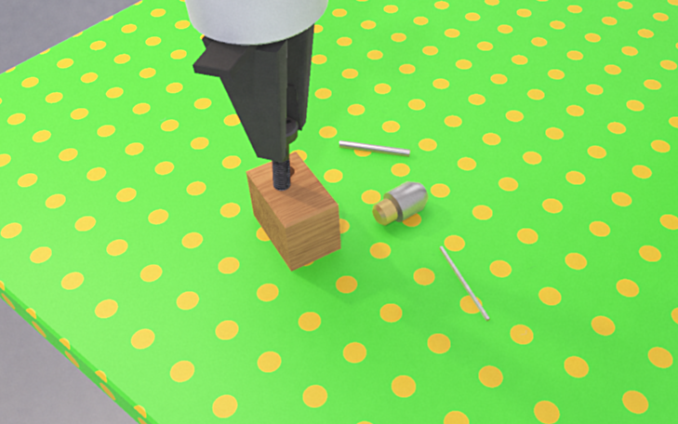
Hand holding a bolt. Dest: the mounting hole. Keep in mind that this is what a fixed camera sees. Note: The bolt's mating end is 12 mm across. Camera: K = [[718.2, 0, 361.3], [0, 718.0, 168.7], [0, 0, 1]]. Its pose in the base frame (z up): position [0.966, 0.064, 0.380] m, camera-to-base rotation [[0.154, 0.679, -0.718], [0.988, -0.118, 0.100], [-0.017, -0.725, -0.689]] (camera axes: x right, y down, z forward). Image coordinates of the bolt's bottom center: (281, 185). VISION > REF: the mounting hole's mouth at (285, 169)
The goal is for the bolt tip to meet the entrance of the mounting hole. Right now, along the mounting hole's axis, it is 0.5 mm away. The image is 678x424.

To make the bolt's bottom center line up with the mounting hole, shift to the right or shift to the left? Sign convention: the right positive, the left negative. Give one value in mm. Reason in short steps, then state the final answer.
Bottom at (281, 185), mounting hole at (285, 169)
Gap along the axis ≈ 0.5 mm
Pushed straight in, it lands at (281, 185)
Its miss has a component of 5.3 px to the left
Scale that way ≈ 1.5 px/mm
Offset = 5.3 / 1.5 = 3.5 mm
Final answer: 3.5

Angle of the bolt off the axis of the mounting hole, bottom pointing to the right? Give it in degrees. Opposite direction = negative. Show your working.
Bottom at (281, 185)
10 mm back along its center line: (281, 174)
If it were straight, that would be at (280, 174)
The difference has a component of 1.0 px to the right
At about 1.54 px/mm, that's 1.0 / 1.54 = 0.6 mm
Its top leans asin(0.6 / 10) = 3° that way, so its bottom points to the left
Final answer: -3

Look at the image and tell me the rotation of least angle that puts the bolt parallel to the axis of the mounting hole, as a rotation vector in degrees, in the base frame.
[4, 0, 0]

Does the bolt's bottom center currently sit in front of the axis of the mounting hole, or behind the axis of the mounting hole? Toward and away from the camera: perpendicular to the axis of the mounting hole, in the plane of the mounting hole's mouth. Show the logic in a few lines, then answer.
Bottom at (281, 185), mounting hole at (285, 169)
Gap along the axis ≈ 0.5 mm
Pushed straight in, it lands at (281, 185)
Its miss has a component of 15.5 px toward the viewer
Scale that way ≈ 1.03 px/mm
Offset = 15.5 / 1.03 = 15.0 mm
Final answer: In front

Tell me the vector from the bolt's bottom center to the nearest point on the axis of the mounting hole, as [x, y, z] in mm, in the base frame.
[-15.1, 3.4, 0.0]

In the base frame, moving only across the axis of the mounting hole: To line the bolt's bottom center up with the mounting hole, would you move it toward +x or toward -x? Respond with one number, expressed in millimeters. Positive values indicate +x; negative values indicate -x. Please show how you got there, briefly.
Move to the right ≈ 3.6 mm, along [-0.01, 1.00, 0.00]
Move away from the viewer ≈ 15.1 mm, along [-1.00, -0.01, 0.00]
x: 3.6 × -0.01 + 15.1 × -1.0 = -15.1 mm
Final answer: -15.1

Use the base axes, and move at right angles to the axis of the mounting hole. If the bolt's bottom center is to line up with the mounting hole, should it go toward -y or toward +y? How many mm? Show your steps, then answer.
Move to the right ≈ 3.6 mm, along [-0.01, 1.00, 0.00]
Move away from the viewer ≈ 15.1 mm, along [-1.00, -0.01, 0.00]
y: 3.6 × 1.0 + 15.1 × -0.01 = 3.4 mm
Final answer: +y, 3.4 mm

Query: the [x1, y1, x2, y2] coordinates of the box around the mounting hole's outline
[275, 163, 294, 176]

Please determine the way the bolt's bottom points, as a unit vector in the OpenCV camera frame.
[-0.05, 0.73, 0.68]

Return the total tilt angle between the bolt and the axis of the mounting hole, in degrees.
4 degrees
